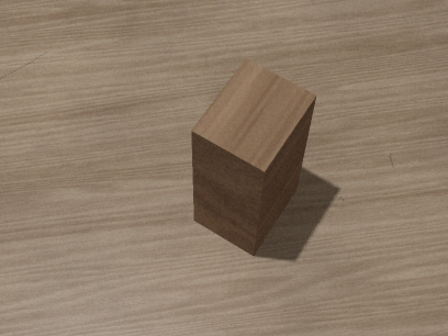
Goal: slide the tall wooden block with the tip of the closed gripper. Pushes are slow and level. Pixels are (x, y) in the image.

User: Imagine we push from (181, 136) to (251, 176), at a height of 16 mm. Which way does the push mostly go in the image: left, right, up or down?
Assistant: right

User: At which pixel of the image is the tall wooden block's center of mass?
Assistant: (250, 163)

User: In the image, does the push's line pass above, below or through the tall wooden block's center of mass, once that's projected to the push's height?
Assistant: Above it

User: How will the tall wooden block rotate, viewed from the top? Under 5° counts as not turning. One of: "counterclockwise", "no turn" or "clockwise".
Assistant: clockwise
